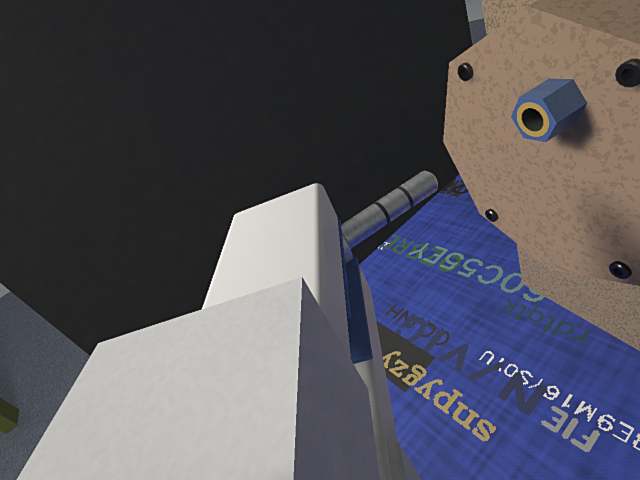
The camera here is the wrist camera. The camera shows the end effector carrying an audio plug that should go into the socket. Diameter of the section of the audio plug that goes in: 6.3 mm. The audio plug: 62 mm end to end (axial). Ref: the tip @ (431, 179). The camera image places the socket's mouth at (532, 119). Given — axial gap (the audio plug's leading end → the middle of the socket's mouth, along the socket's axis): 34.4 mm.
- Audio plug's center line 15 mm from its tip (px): (387, 209)
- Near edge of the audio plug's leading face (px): (435, 177)
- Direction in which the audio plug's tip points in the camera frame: [0.82, -0.54, 0.17]
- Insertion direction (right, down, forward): [0.83, -0.53, 0.14]
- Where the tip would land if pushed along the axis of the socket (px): (529, 116)
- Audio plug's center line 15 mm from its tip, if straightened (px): (386, 208)
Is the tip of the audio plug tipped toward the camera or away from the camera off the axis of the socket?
Away
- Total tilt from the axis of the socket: 2°
